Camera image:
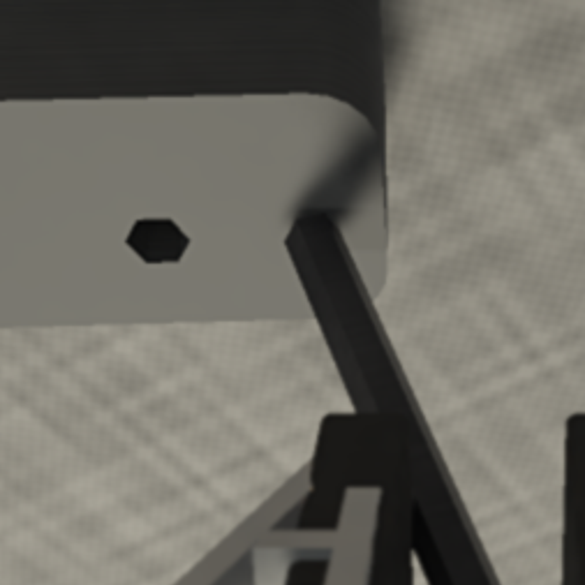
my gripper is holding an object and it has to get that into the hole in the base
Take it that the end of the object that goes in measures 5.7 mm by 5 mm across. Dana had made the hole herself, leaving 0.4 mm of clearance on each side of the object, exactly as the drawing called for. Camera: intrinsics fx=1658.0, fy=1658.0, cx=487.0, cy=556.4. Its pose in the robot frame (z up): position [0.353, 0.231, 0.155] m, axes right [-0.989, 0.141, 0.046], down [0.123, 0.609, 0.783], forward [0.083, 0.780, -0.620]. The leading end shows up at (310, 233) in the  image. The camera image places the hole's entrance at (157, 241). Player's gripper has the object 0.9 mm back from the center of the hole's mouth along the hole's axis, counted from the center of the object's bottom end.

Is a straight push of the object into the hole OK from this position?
Not yet. Swing the object's back end 17 deg left and 3 deg away from the camera, pivoting on its leading end. Shift the object 14.9 mm left and 3.8 mm away from the camera. Then slide it straight in.
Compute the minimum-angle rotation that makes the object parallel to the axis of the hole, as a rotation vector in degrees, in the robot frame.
[2, 17, 0]
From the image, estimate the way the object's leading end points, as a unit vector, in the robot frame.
[0.29, -0.04, -0.96]
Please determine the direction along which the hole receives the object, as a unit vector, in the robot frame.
[0.00, 0.00, -1.00]
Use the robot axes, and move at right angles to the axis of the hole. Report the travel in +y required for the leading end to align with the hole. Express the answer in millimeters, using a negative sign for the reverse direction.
-1.0
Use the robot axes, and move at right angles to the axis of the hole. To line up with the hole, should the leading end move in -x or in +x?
+x
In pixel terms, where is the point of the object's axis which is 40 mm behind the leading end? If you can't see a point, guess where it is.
(439, 527)
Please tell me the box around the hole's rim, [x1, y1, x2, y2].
[125, 218, 189, 263]
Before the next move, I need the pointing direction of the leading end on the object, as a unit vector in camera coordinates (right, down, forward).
[-0.34, -0.74, 0.59]
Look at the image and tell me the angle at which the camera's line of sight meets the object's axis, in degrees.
42 deg
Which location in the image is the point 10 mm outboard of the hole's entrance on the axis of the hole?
(149, 310)
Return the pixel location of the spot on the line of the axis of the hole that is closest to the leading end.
(157, 247)
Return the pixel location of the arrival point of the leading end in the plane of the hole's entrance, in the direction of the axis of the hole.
(311, 227)
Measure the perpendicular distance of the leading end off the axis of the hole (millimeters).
15.4 mm
